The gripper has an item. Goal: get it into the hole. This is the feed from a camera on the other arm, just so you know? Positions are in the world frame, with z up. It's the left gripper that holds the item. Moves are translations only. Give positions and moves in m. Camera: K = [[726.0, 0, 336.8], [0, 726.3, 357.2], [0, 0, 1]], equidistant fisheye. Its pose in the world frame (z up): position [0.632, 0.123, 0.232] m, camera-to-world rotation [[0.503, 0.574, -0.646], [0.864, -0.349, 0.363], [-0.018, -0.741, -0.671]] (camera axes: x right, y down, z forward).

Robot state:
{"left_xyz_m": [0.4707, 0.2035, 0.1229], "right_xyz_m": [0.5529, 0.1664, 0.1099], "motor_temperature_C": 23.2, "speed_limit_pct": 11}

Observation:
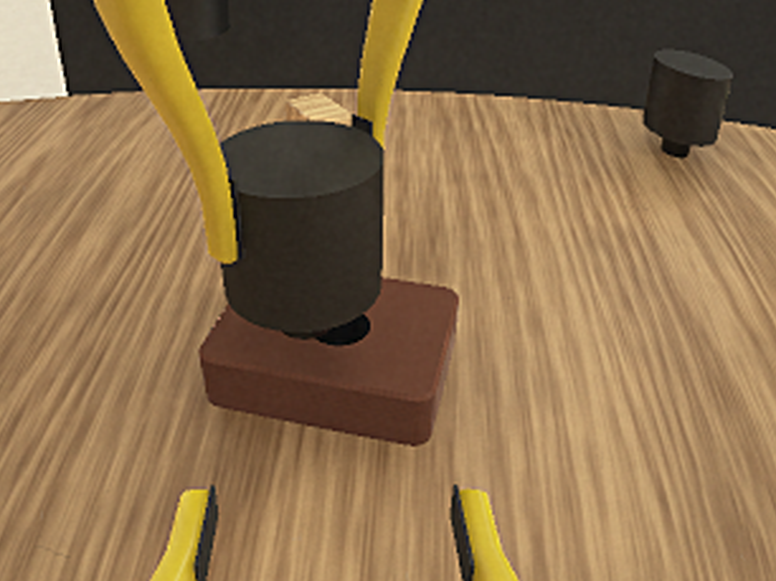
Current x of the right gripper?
0.5529 m
